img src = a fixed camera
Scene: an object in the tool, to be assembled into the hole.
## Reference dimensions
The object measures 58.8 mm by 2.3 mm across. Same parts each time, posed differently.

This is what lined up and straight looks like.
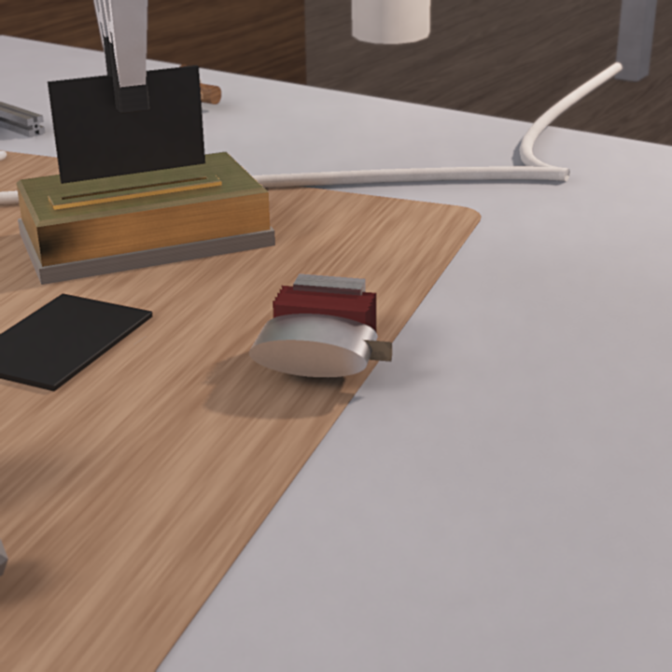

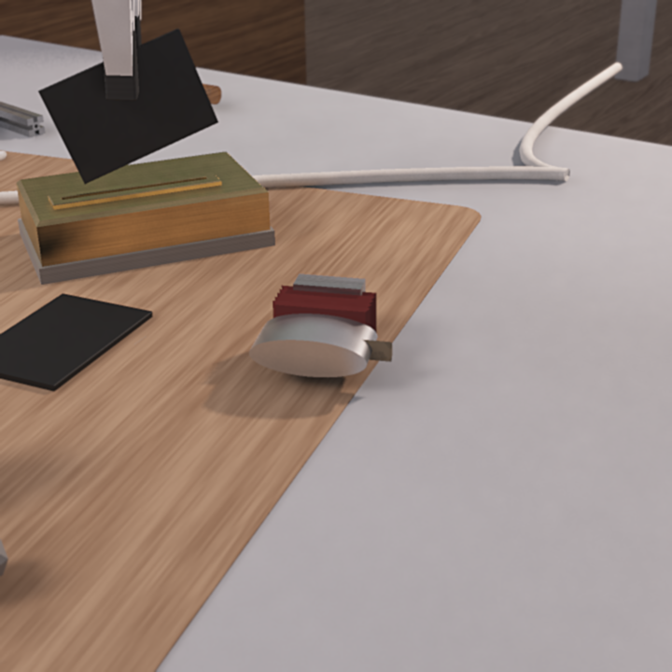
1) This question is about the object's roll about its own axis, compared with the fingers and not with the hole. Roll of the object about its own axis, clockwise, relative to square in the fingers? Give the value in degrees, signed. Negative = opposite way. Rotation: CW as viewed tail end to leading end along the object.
-20

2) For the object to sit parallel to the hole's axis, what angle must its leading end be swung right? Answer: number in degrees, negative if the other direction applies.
-19

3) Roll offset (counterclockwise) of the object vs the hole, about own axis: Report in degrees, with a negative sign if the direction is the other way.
-3

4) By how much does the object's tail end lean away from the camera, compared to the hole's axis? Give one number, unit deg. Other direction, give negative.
-1

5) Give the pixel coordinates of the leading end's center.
(151, 152)

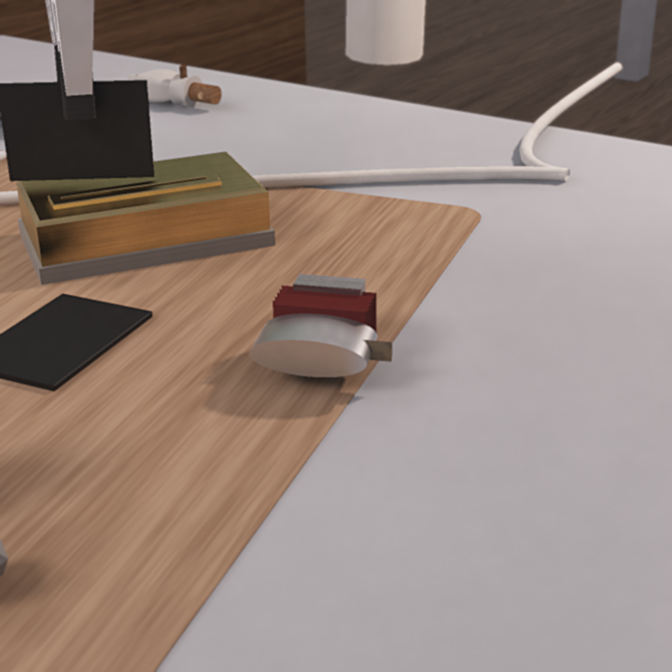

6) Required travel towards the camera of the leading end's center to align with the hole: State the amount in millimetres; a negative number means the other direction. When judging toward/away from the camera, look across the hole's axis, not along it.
15

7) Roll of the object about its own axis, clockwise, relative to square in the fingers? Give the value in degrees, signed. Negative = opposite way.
15

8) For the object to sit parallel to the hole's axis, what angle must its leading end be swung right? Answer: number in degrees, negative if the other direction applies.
1

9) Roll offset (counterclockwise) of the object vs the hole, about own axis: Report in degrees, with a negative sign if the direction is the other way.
-17

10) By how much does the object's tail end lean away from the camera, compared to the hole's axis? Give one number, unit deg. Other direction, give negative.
0

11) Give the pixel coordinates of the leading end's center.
(82, 178)

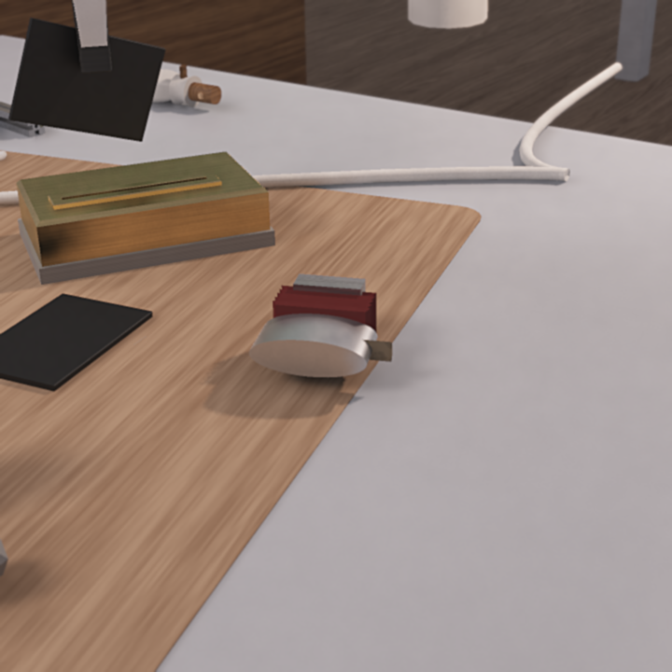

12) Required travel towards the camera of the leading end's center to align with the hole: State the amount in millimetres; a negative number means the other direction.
18

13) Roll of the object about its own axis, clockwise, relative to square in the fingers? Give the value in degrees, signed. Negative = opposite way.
-21

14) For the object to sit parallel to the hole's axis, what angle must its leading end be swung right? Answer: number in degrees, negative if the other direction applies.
19

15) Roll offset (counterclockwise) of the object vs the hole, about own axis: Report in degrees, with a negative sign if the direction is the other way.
14

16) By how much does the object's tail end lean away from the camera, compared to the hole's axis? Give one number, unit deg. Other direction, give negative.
5

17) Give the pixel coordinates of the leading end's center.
(77, 131)

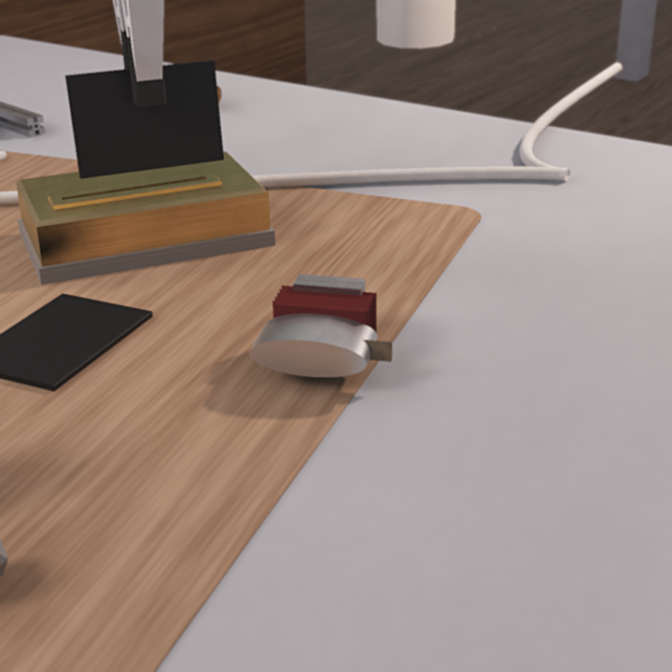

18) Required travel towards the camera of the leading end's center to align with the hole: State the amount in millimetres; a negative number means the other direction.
1

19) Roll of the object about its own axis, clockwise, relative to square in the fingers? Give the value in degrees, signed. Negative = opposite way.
0

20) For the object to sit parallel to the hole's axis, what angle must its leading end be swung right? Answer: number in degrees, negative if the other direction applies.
-1

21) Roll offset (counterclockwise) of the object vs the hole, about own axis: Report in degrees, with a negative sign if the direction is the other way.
-2

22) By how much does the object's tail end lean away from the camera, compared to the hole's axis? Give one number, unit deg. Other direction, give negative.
8

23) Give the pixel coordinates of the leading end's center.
(153, 168)

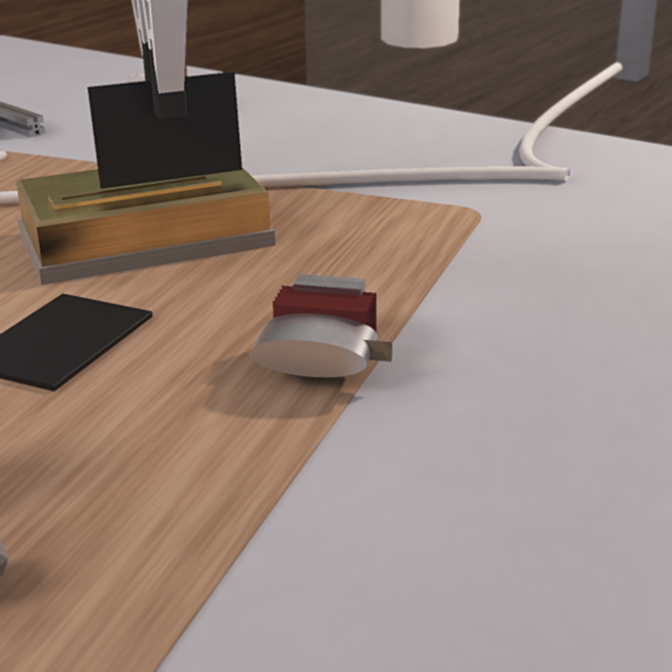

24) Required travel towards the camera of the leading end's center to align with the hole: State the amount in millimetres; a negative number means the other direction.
2

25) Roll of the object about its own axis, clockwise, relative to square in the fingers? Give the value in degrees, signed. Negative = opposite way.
0

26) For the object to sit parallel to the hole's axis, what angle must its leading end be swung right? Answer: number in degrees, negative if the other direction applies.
-1

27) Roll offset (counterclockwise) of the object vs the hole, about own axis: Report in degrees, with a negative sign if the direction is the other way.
-1

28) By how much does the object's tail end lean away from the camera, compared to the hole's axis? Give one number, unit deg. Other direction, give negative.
6

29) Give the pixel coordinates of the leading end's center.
(172, 178)

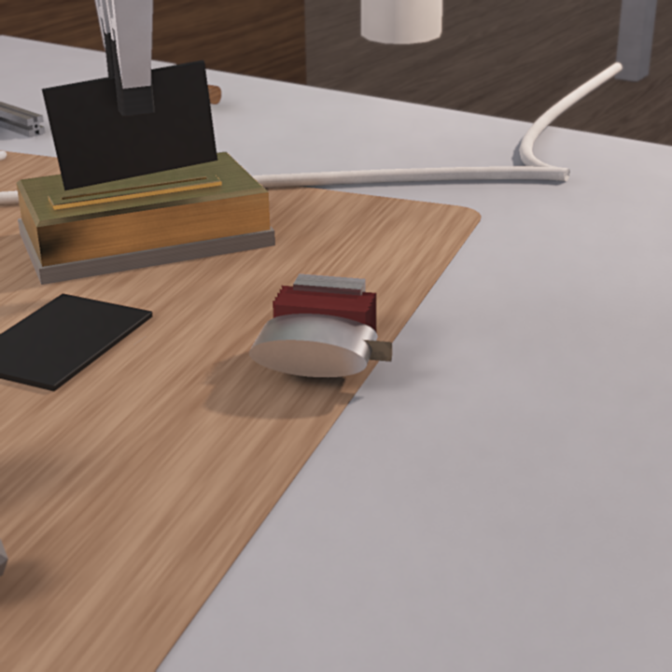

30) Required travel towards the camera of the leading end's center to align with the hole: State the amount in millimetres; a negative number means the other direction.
-25

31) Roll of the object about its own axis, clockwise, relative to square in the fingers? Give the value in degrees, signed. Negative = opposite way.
5

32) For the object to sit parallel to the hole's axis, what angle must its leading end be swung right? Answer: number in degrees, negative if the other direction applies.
-4

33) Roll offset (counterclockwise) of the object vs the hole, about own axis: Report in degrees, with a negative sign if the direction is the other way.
-5

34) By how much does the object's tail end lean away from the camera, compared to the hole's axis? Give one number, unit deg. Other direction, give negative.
-8

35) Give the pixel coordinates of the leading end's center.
(141, 174)

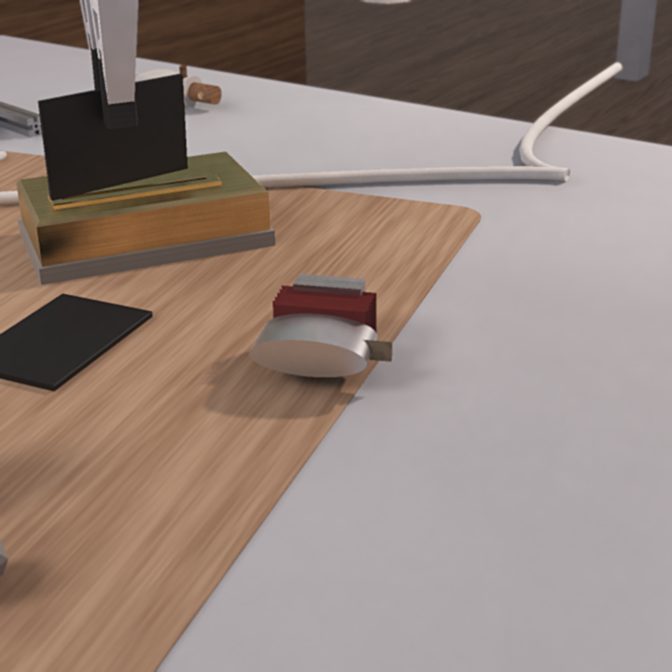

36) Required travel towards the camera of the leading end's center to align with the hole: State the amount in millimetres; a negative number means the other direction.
-3

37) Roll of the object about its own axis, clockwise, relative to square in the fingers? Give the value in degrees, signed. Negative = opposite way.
-12

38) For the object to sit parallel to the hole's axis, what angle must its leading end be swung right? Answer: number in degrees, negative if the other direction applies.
1

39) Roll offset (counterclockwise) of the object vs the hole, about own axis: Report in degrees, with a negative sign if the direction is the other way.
12

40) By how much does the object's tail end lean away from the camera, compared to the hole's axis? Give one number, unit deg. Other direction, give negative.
-5

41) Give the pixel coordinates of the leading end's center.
(121, 183)
